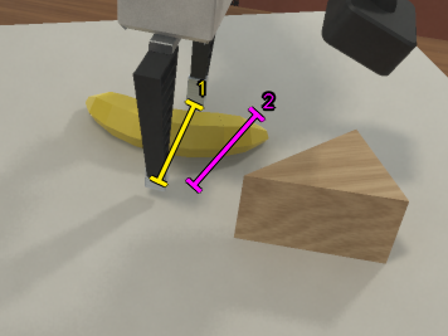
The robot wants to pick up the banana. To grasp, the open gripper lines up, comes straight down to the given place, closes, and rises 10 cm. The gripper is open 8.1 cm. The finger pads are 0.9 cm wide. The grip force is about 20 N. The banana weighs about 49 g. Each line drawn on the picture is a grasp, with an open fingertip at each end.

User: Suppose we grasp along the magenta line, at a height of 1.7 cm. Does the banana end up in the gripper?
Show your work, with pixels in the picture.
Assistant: Open fingertips: (193, 185) and (256, 114)
Way in: clear.
The fingers overlap it by 0.5 cm from their tips.
They meet a corner or a slope.
That's too steep for friction to hold.
Answer: No.
